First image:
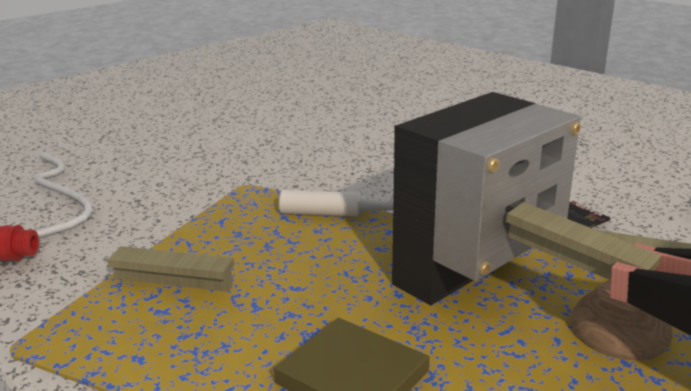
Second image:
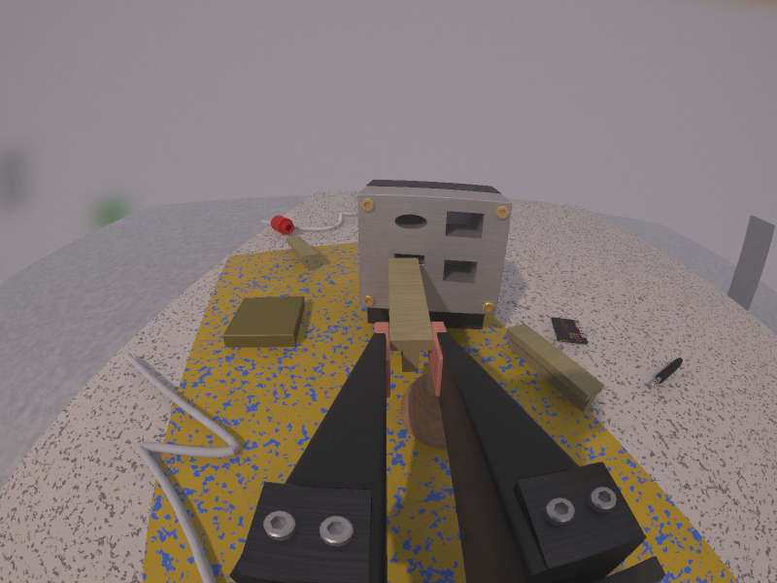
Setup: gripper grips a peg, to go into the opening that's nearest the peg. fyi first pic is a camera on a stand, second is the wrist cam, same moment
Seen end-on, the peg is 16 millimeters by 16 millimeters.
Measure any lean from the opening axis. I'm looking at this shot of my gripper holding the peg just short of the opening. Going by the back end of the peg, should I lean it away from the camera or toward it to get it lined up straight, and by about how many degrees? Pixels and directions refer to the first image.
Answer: Toward the camera, 7°

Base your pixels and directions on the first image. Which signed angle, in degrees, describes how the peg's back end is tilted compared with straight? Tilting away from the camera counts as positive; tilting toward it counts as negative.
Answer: +7°

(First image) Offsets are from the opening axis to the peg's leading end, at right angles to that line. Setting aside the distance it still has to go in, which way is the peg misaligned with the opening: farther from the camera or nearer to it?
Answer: Nearer

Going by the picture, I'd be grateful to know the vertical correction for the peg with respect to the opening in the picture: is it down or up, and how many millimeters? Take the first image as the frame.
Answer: Up, 2.4 mm

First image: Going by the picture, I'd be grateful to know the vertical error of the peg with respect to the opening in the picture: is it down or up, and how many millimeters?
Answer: Down, 2.4 mm
